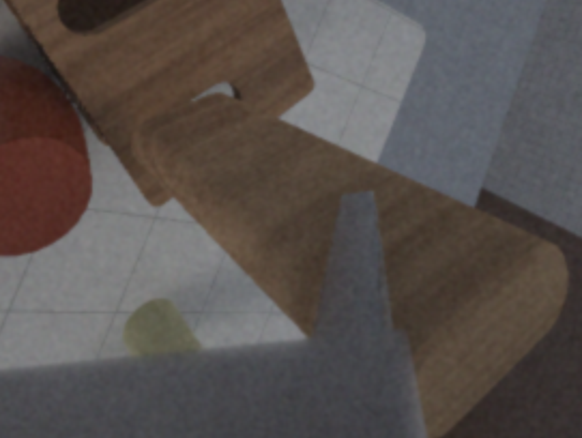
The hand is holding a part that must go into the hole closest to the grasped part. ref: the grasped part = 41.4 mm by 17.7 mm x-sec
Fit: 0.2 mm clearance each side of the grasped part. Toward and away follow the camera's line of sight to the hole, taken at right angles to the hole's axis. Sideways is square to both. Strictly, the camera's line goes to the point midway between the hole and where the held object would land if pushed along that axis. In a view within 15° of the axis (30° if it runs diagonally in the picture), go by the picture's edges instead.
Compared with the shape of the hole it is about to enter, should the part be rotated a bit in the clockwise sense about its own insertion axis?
No
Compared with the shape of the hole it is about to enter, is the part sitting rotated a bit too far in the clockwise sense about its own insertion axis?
Yes
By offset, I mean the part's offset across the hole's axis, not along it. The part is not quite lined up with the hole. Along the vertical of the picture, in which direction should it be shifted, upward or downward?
Upward
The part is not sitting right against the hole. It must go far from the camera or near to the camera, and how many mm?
Far from the camera, by 3 mm.
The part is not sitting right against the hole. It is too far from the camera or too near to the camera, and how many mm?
Too near to the camera, by 3 mm.
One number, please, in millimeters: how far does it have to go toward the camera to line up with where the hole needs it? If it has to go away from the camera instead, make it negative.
-3 mm
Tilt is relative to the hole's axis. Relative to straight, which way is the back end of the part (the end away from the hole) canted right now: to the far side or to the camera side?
Camera side
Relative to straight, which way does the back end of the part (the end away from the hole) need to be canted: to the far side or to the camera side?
Far side
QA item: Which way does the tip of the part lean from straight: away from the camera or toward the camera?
The tip leans 6° away from the camera.
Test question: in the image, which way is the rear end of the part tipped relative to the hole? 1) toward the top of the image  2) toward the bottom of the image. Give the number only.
1
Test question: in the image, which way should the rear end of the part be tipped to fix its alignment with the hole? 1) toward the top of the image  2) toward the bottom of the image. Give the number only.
2
